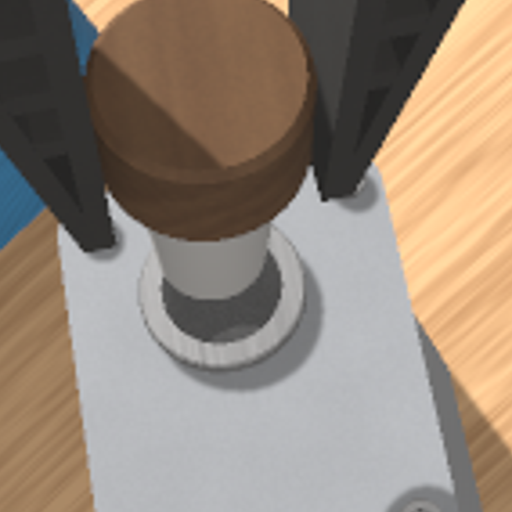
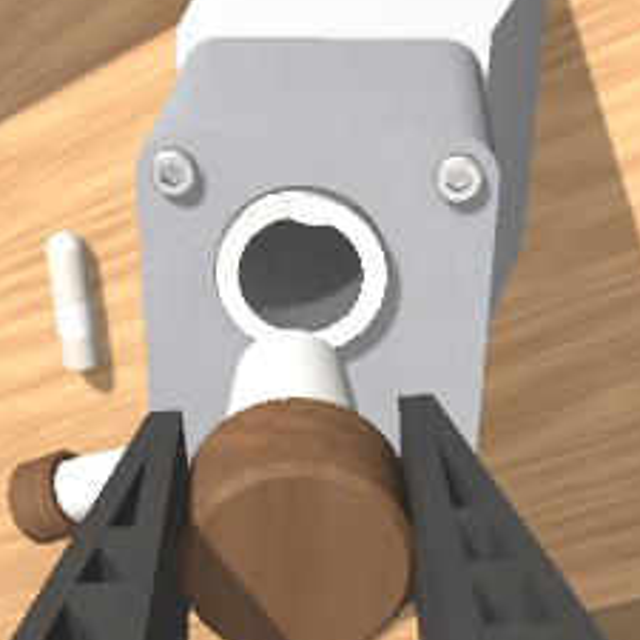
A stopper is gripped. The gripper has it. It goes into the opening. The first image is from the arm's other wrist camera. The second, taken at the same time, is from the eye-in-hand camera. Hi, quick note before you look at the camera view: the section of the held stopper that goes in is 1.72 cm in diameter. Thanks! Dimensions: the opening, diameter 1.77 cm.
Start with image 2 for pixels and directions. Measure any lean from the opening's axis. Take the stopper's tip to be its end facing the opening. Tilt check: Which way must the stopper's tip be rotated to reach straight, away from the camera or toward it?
The tip must be rotated 2° toward the camera.
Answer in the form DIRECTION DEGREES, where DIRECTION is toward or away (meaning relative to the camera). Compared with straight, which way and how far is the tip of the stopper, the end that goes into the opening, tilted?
away 2
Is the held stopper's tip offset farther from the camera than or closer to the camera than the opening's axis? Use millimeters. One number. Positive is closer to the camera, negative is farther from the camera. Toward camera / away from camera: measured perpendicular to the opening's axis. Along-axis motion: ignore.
-4.0
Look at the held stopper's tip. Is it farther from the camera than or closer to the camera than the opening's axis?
Farther
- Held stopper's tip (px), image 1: (211, 249)
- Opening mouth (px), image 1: (221, 286)
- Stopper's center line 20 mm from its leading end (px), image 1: (206, 176)
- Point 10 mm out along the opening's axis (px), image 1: (214, 259)
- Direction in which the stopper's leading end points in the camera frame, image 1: [0.00, 0.38, 0.92]
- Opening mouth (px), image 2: (300, 276)
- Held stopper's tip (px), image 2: (291, 380)
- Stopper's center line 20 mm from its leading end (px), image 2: (293, 460)
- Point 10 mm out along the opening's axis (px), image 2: (295, 307)
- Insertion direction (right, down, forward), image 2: [0.10, -0.51, 0.85]
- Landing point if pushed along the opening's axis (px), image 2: (302, 303)
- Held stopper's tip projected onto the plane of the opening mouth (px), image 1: (228, 311)
